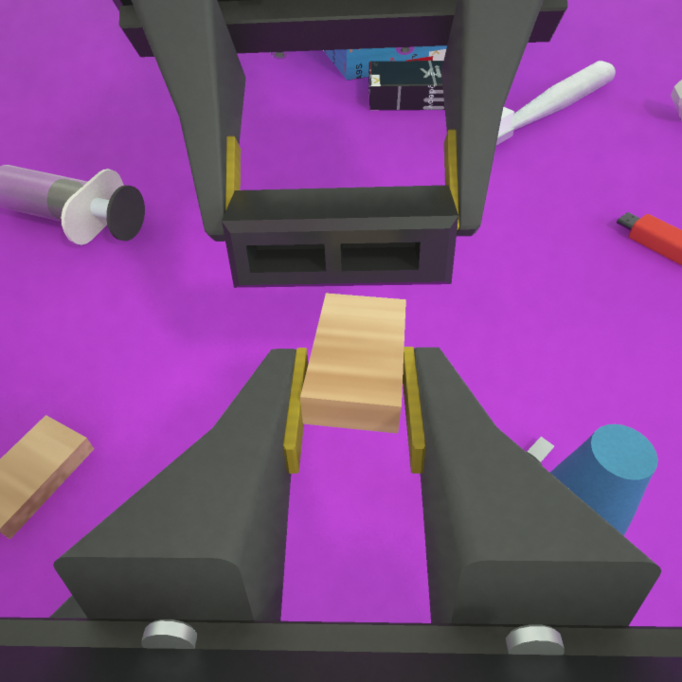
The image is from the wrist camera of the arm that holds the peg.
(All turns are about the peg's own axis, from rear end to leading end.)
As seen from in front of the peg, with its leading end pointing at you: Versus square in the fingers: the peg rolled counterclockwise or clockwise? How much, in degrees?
3 deg counterclockwise

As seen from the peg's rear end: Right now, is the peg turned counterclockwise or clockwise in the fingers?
clockwise

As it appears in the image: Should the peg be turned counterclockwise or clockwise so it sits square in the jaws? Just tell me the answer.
counterclockwise

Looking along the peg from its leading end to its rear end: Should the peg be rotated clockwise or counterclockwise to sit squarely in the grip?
clockwise
